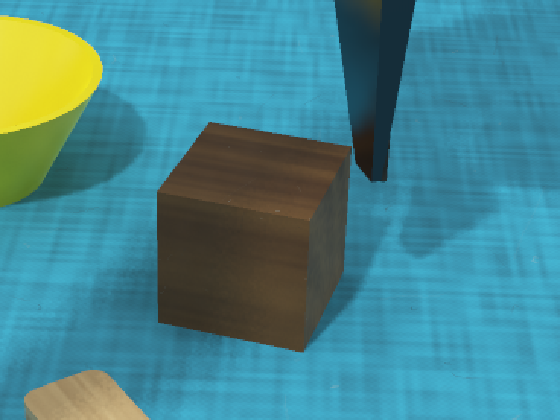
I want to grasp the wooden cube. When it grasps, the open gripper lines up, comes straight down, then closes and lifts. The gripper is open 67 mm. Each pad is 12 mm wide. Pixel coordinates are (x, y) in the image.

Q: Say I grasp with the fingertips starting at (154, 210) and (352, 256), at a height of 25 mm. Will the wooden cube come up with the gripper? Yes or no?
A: Yes
